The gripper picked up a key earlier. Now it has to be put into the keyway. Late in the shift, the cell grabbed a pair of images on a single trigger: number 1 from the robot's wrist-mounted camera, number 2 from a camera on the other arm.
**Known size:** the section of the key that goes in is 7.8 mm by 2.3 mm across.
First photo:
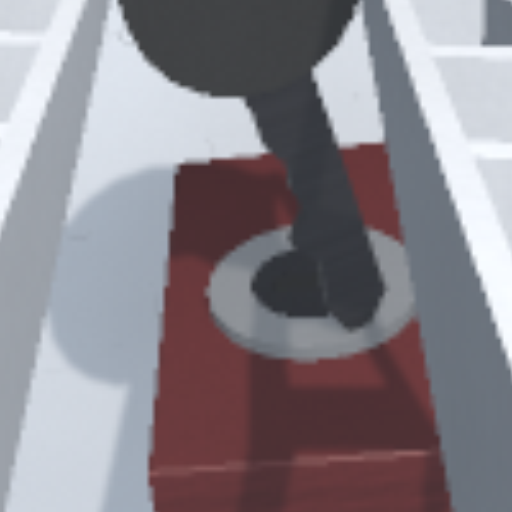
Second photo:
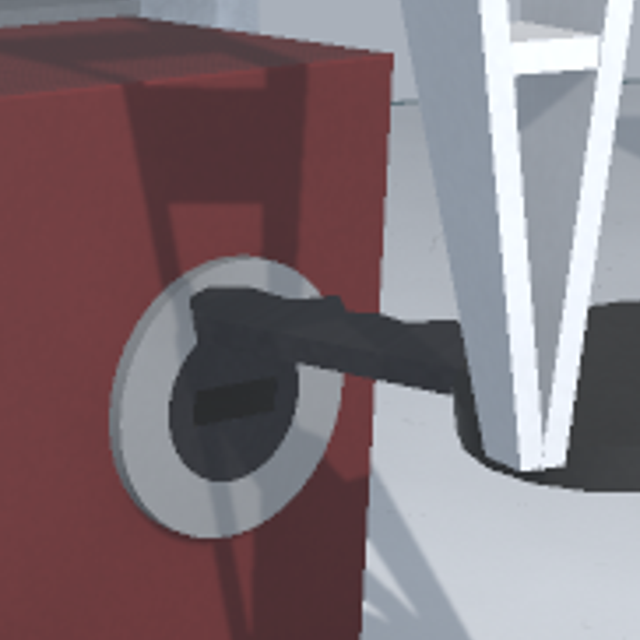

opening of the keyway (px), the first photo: (313, 280)
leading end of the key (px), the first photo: (356, 321)
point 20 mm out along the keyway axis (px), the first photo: (288, 116)
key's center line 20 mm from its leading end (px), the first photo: (299, 155)
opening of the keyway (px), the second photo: (234, 401)
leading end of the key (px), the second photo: (200, 304)
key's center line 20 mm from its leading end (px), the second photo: (397, 343)
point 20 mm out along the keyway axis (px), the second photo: (397, 456)
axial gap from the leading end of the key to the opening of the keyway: 0.4 mm
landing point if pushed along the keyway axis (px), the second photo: (197, 304)
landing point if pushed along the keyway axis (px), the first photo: (357, 325)

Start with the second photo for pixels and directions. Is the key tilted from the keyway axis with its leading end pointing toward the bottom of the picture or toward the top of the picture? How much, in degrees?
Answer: 4.1° down

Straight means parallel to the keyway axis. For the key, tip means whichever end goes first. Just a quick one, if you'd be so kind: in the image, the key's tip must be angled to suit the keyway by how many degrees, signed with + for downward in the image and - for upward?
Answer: -4.1°

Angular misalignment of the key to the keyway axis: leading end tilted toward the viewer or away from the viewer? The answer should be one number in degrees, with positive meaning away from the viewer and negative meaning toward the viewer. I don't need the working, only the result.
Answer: -8.8

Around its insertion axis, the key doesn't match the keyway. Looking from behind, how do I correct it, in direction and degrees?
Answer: Clockwise by 12.5°

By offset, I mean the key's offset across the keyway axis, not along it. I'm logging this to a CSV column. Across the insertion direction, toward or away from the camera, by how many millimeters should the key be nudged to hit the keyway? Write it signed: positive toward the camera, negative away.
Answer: -7.1

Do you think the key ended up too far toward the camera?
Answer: Yes

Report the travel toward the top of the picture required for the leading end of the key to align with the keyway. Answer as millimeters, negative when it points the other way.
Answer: -6.6

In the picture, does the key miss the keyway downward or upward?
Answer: It misses upward in the picture.
